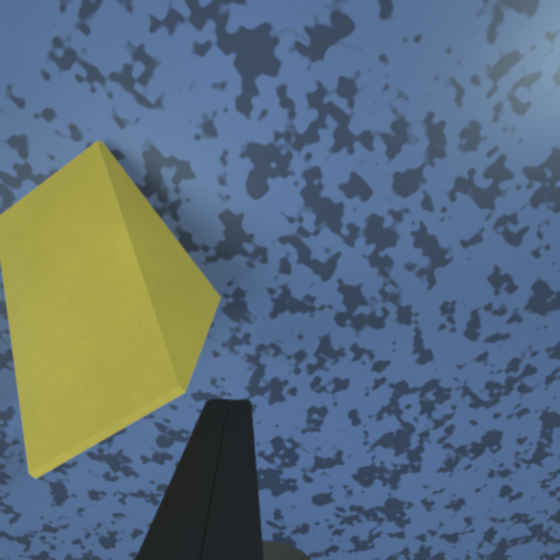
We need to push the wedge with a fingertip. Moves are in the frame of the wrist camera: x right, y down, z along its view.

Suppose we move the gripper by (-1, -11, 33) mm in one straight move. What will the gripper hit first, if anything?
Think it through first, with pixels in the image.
Path of the gripper's tip: (229, 403) to (239, 343)
Height above the table: 25 mm to -10 mm
After 26 mm, a finger hits the table at (251, 360).
Answer: The table
